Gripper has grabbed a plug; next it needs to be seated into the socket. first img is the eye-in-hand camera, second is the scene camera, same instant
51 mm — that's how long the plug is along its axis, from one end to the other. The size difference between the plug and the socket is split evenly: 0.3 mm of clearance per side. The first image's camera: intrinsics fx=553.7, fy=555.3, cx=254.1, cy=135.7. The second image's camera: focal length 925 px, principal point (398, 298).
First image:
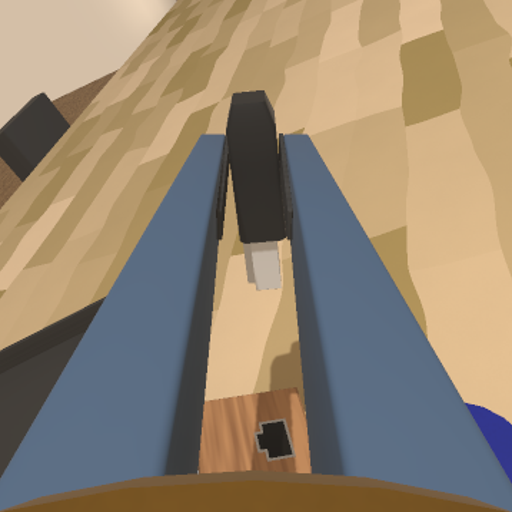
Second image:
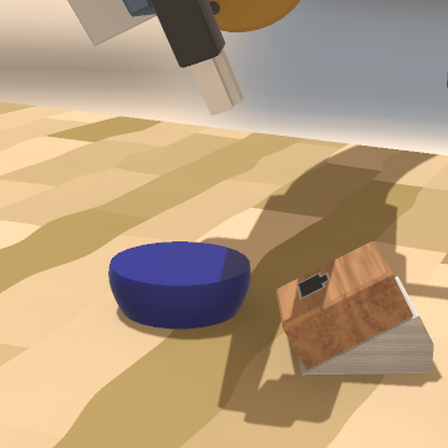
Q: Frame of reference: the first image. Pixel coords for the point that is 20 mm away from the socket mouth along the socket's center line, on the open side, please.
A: (277, 390)
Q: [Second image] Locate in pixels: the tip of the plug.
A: (225, 106)
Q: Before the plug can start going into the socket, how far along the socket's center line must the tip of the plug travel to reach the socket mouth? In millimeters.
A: 60.8 mm
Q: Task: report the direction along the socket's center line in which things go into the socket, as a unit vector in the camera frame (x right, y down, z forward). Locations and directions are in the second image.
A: [0.41, 0.82, 0.41]
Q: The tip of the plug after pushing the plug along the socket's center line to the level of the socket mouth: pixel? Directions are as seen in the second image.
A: (319, 281)
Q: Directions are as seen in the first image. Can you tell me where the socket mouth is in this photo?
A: (276, 439)
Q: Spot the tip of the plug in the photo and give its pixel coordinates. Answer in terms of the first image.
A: (268, 276)
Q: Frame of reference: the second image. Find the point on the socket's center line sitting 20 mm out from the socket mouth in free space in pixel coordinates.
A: (281, 231)
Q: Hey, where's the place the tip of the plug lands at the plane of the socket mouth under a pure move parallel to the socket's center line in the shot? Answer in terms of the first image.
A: (266, 439)
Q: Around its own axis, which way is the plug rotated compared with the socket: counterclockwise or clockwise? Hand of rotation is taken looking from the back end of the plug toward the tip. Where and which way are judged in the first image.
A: Clockwise
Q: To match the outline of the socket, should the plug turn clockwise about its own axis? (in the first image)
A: No
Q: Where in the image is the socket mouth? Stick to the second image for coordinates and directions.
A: (310, 285)
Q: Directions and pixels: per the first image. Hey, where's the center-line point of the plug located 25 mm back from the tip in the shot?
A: (259, 193)
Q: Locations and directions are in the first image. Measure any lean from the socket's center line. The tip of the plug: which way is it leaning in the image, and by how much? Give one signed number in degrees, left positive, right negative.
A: -6°
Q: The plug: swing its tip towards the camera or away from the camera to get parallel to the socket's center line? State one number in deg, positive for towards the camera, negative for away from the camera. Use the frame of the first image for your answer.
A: -2
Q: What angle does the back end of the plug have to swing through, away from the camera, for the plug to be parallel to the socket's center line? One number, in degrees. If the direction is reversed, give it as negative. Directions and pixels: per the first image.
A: -2
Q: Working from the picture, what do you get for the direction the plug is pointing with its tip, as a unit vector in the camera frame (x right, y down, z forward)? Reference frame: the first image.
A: [0.10, 0.93, 0.34]
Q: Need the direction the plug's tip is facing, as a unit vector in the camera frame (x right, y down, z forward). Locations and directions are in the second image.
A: [0.31, 0.84, 0.45]
